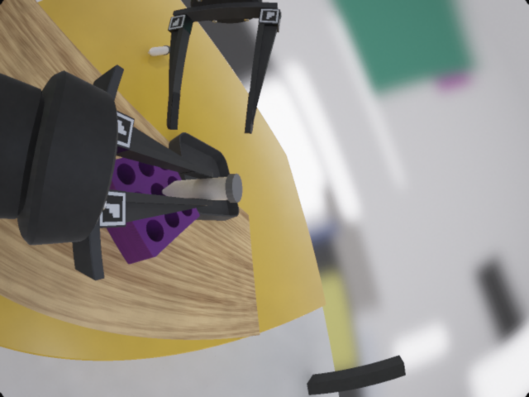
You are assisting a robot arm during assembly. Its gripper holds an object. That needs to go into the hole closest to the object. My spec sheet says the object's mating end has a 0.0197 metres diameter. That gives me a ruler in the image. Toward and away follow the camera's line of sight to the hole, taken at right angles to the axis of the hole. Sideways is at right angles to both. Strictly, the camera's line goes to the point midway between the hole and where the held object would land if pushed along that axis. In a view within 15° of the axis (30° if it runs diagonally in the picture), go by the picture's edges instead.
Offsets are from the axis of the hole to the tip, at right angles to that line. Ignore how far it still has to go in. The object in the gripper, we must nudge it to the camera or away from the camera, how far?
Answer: To the camera, 3 mm.
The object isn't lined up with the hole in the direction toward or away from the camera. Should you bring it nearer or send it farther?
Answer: Nearer
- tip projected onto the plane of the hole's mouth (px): (161, 193)
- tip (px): (163, 191)
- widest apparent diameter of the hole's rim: 21 px
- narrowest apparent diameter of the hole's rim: 14 px
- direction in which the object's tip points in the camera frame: [-0.97, 0.02, 0.24]
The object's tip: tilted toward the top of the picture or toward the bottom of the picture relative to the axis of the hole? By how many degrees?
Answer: 19° up
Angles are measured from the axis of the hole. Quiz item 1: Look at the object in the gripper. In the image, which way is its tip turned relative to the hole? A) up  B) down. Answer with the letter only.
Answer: A
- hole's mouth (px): (158, 192)
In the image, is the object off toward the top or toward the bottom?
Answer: Bottom
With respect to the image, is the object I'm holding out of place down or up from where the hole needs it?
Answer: down
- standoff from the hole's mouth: 5 mm
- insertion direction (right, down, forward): [-0.89, 0.34, 0.30]
